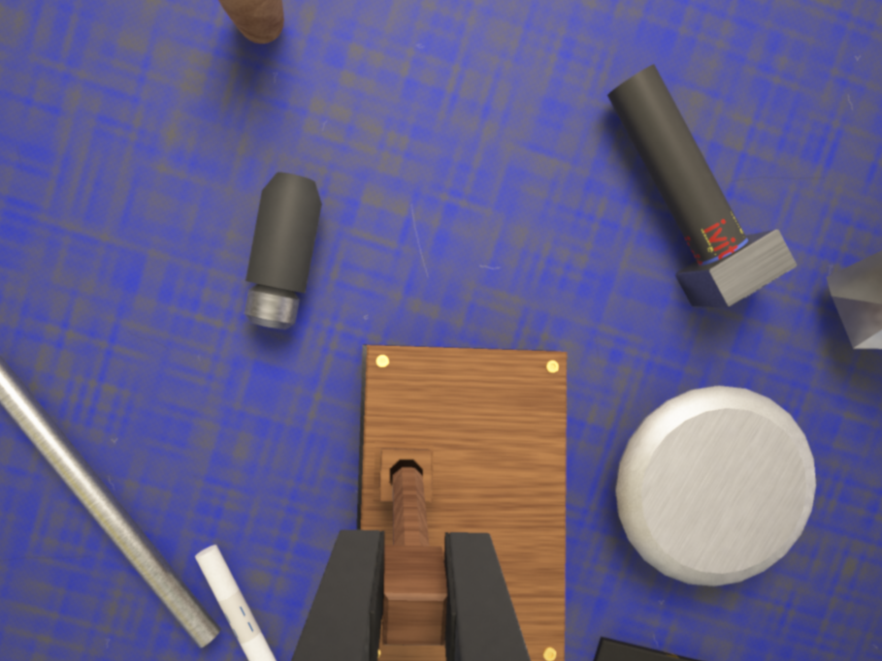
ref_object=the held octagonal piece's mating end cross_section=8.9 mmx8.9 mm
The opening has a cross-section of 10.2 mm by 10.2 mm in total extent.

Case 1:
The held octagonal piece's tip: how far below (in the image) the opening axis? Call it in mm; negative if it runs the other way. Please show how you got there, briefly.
Tip at x=407, y=481, opening at x=406, y=476
Gap along the axis ≈ 3.7 mm
Pushed straight in, it lands at x=407, y=480
Its miss has a component of 3.9 px toward the bottom of the picture
Scale that way ≈ 3.29 px/mm
Offset = 3.9 / 3.29 = 1.2 mm
Answer: 1.2
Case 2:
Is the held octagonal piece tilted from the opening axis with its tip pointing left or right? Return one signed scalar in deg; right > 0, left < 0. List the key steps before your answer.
Tip at x=407, y=481
50 mm back along its center line: x=412, y=584
If it were straight, that would be at x=417, y=498
The difference has a component of 3.6 px left
At about 4.35 px/mm, that's 3.6 / 4.35 = 0.8 mm
Its back end leans asin(0.8 / 50) = 1° that way, so its tip points right
Answer: 1
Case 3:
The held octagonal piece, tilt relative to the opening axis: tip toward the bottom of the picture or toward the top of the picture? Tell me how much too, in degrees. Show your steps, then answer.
Tip at x=407, y=481
50 mm back along its center line: x=412, y=584
If it were straight, that would be at x=417, y=498
The difference has a component of 88.4 px toward the bottom of the picture
At about 4.43 px/mm, that's 88.4 / 4.43 = 20.0 mm
Its back end leans asin(20.0 / 50) = 24° that way, so its tip points toward the top of the picture
Answer: 24 deg up
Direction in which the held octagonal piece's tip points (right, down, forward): [-0.04, -0.32, 0.95]
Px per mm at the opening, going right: 3.3
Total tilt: 24 deg
